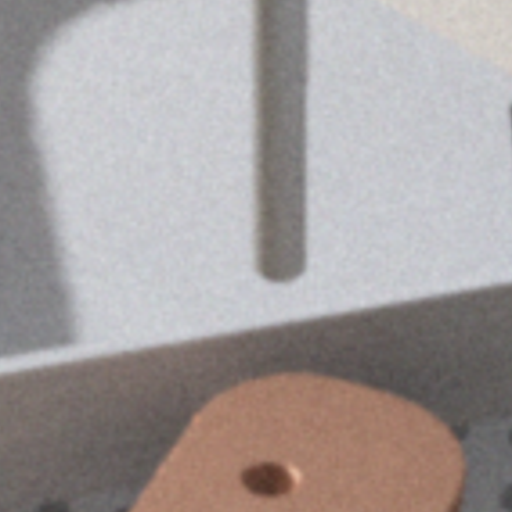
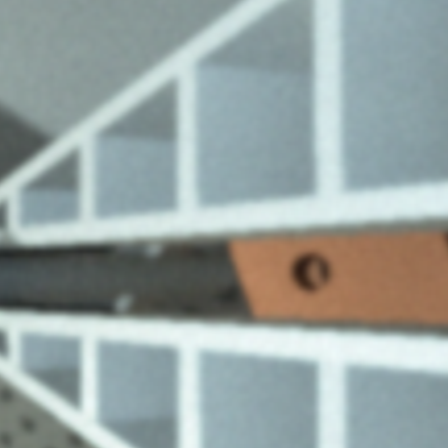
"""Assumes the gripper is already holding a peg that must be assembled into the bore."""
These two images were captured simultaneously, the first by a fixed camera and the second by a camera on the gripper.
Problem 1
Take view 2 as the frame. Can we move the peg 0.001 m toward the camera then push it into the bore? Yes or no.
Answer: No. Swing the peg's back end 4° toward the camera, pivoting on its leading end. Then make that move, and push it straight in.
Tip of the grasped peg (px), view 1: (279, 271)
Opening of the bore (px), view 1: (269, 478)
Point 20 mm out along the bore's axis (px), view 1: (278, 362)
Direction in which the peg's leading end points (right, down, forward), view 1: [-0.06, 0.77, 0.64]
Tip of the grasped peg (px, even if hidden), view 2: (219, 274)
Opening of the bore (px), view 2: (310, 272)
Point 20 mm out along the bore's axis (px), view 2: (262, 272)
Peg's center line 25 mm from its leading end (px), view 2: (131, 276)
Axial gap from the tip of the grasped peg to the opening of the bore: 0.035 m
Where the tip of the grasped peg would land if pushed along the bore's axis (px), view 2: (307, 273)
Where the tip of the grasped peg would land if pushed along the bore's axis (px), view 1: (264, 477)
